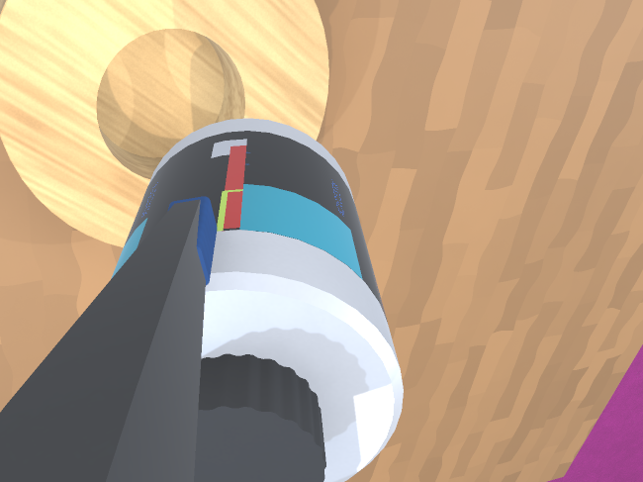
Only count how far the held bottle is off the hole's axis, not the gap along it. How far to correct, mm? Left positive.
-1.3 mm

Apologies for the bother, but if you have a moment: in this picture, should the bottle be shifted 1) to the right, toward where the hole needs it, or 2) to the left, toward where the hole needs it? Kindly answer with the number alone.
1

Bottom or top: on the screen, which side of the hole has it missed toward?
bottom

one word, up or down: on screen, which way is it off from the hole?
down

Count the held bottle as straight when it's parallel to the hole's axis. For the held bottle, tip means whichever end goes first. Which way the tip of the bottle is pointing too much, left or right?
It points too much to the right.

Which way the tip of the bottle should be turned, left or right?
It should be turned to the left.
